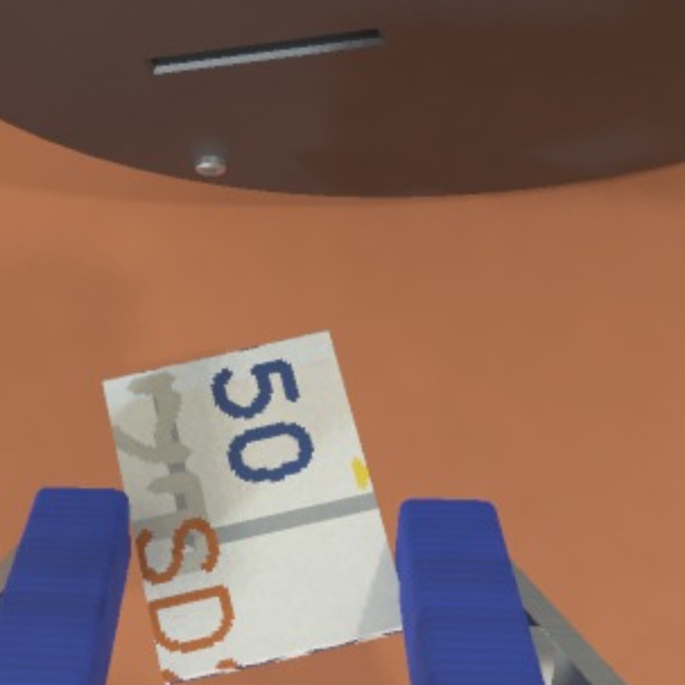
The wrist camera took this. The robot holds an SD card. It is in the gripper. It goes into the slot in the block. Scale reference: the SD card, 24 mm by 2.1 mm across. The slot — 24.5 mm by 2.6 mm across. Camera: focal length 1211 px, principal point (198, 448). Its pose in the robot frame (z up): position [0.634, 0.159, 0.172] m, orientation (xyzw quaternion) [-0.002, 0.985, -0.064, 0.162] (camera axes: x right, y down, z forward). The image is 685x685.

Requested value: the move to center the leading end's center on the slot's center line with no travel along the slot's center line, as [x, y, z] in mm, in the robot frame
[-5.4, 0.0, 2.9]
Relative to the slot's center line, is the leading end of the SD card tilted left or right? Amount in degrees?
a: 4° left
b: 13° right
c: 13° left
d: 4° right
c
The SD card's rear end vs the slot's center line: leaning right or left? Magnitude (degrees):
right, 13°
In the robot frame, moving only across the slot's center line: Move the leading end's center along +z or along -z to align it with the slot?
+z
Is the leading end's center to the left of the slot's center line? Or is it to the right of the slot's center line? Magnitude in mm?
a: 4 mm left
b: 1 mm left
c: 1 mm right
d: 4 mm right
a
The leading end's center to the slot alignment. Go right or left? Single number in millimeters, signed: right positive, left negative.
4
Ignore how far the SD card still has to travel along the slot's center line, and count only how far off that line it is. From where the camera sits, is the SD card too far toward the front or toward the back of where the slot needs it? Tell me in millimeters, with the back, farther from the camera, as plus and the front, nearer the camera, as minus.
+4 mm
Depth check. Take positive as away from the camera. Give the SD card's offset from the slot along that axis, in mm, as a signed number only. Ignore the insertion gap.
+4
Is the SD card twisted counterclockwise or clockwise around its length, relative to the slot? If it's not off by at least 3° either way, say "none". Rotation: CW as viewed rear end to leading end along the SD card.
clockwise
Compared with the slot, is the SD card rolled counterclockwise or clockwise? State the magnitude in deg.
clockwise, 16°
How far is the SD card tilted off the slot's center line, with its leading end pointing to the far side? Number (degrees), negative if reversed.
13
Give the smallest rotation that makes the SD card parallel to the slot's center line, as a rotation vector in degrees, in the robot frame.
[-9, 0, -17]
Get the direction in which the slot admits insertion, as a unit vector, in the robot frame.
[0.01, -1.00, 0.00]
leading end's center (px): (215, 359)
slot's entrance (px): (261, 52)
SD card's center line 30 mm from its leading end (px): (282, 636)
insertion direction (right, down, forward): [0.02, -0.99, 0.13]
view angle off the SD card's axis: 66°
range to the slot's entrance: 13.3 cm
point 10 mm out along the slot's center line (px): (260, 144)
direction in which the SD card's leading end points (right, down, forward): [-0.21, -0.91, 0.35]
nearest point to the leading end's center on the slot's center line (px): (257, 350)
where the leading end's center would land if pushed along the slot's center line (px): (220, 69)
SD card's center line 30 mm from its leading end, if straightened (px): (210, 649)
